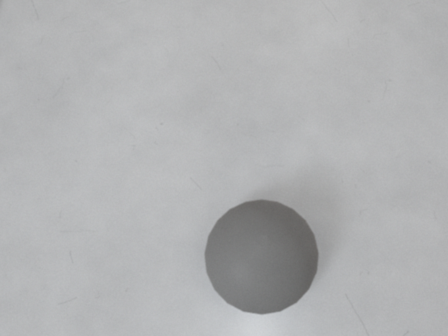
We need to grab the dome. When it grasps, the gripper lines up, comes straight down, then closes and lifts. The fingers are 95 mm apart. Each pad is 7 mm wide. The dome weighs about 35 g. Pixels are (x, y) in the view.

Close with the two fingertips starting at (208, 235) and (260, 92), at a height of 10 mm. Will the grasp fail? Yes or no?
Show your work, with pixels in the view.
Way in: a finger hits the dome at (212, 237).
Answer: Yes
